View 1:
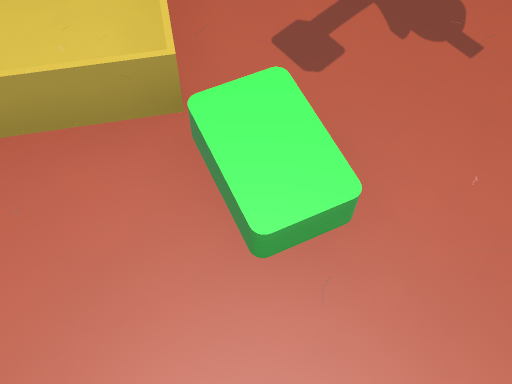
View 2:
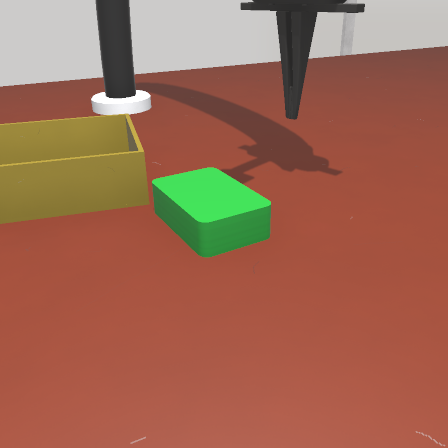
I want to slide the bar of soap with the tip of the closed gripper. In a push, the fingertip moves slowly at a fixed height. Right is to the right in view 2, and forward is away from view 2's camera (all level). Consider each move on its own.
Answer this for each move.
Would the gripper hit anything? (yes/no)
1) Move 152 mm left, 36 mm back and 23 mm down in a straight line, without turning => yes
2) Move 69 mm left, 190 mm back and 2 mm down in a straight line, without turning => no
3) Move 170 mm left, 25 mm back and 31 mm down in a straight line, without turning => yes
